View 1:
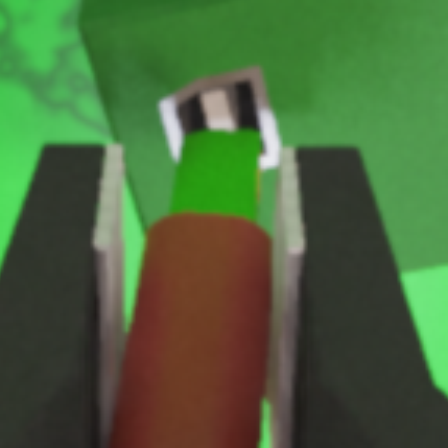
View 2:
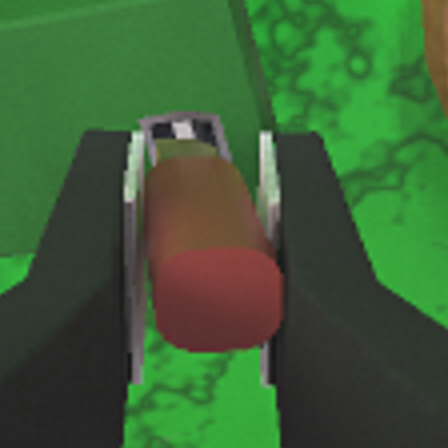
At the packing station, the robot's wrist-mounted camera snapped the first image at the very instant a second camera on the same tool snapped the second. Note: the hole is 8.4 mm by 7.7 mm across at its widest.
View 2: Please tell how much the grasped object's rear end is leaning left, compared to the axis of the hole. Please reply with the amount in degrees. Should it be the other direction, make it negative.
-4
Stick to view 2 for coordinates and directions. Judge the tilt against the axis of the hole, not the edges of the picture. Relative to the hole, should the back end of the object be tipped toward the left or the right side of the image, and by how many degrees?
Toward the left side, 4 degrees
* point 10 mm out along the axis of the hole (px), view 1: x=220, y=180
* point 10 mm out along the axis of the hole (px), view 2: x=185, y=184
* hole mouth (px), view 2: x=187, y=146
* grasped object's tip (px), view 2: x=185, y=168
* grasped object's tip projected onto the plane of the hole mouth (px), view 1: x=220, y=127
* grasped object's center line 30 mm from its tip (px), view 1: x=188, y=425
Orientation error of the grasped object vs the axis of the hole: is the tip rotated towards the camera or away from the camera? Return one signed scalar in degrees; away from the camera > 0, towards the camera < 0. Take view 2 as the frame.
12
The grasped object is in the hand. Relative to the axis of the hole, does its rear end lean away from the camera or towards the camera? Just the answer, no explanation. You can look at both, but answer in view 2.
towards
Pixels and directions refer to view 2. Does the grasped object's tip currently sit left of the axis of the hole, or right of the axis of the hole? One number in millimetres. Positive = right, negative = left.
0
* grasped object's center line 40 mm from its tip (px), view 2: x=217, y=296
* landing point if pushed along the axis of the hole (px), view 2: x=186, y=145
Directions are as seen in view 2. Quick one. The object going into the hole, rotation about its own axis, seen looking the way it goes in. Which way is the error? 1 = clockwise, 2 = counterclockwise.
1
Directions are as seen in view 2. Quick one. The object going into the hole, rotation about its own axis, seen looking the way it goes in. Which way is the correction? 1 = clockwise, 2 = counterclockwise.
2
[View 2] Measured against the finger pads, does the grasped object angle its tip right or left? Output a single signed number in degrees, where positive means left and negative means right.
5
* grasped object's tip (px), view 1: x=221, y=160
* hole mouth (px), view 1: x=220, y=126
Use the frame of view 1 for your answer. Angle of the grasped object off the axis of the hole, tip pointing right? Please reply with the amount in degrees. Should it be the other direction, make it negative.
5
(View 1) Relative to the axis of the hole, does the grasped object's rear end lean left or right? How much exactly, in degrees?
left, 5 degrees
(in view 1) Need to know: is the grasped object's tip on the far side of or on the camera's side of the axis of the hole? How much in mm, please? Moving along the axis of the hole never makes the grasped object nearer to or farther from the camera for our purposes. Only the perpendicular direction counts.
0 mm
